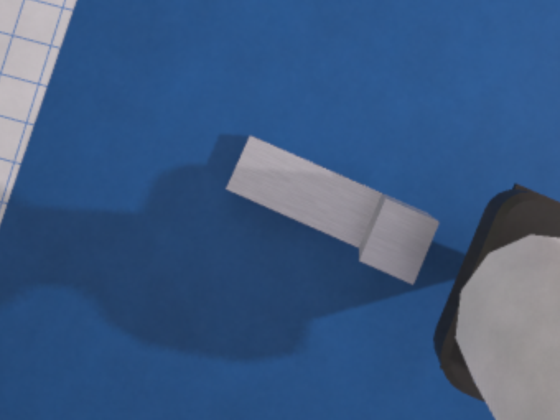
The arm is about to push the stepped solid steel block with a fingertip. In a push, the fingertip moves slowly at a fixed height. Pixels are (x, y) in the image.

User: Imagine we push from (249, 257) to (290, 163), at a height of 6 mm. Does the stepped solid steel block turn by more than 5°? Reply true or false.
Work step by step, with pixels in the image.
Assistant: In the image, it goes mostly up.
The center of mass is at (364, 219).
The push's line passes left of the center of mass.
Pushing up, left of the center of mass, turns it clockwise.
Answer: true
